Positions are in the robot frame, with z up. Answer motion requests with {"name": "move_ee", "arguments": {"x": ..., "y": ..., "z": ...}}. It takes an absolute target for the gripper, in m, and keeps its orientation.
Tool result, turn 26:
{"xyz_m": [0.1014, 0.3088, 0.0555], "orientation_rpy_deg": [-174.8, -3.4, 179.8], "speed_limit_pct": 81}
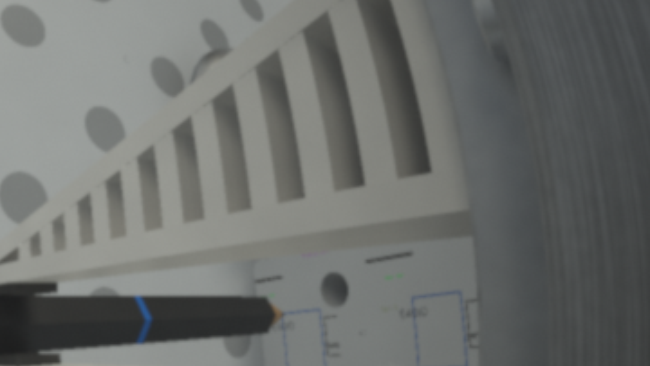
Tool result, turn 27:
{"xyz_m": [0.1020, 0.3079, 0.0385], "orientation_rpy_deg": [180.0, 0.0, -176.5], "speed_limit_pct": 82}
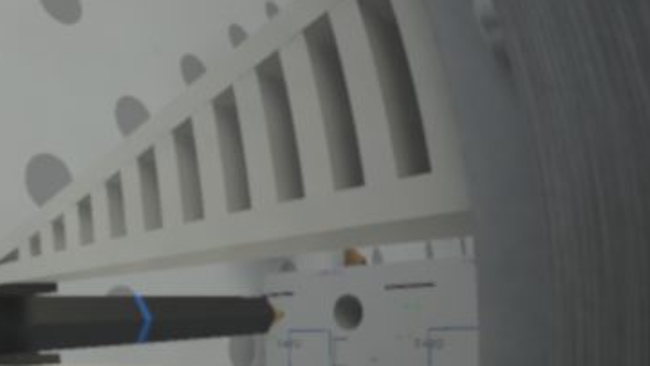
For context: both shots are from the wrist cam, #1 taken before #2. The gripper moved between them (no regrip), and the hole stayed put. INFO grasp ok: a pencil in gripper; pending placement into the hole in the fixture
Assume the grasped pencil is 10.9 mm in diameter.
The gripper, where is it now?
[0.1020, 0.3079, 0.0385]
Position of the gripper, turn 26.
[0.1014, 0.3088, 0.0555]
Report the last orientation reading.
[180.0, 0.0, -176.5]
